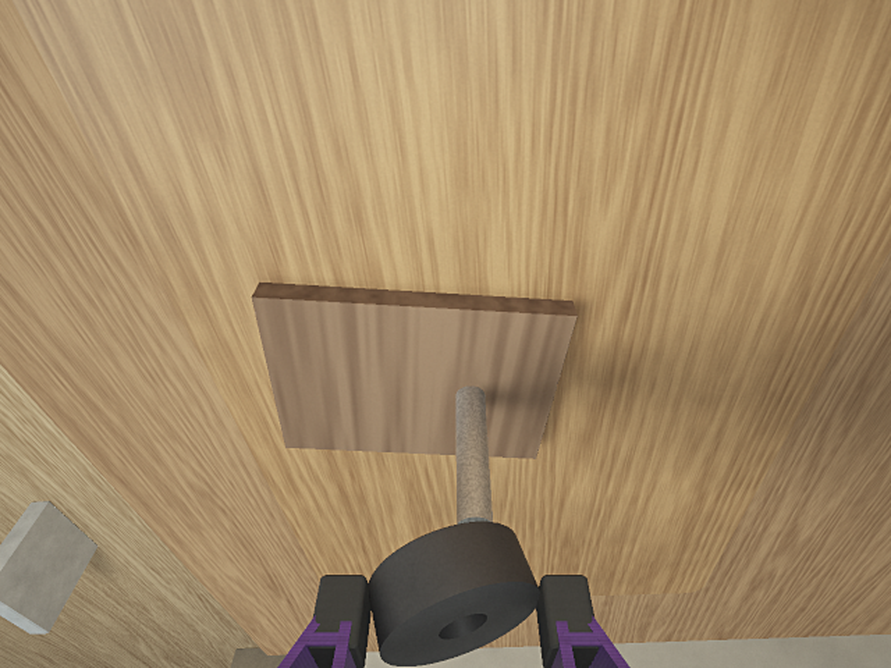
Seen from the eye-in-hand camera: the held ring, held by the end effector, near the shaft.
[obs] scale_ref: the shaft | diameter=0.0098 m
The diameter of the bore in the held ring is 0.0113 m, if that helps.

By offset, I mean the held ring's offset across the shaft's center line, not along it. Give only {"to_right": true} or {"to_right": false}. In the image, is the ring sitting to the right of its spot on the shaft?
{"to_right": false}
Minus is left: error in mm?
-7.7 mm
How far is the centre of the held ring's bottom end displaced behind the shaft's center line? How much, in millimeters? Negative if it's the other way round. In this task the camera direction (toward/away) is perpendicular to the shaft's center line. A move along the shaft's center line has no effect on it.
-4.7
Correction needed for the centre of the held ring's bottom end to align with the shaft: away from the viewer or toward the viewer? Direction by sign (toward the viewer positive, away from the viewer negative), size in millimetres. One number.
-4.7
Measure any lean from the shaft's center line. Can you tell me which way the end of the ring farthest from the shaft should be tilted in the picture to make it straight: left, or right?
Left
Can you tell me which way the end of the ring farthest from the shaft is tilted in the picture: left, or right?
Right
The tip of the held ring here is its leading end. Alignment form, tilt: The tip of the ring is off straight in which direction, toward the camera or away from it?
The tip is off straight by 2° toward the camera.
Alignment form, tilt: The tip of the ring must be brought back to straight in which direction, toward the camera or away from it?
The tip must be brought back 2° away from the camera.
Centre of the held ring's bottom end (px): x=444, y=565
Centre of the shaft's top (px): x=474, y=526
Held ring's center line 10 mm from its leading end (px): x=457, y=608
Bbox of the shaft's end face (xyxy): [456, 517, 493, 536]
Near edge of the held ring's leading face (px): x=443, y=527
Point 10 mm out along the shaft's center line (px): x=476, y=564
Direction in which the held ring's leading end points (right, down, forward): [-0.31, -0.62, 0.72]
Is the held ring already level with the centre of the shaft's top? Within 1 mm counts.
No
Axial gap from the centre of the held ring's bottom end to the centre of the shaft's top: 12.5 mm
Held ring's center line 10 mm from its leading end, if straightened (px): x=444, y=610
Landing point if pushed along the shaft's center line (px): x=445, y=517
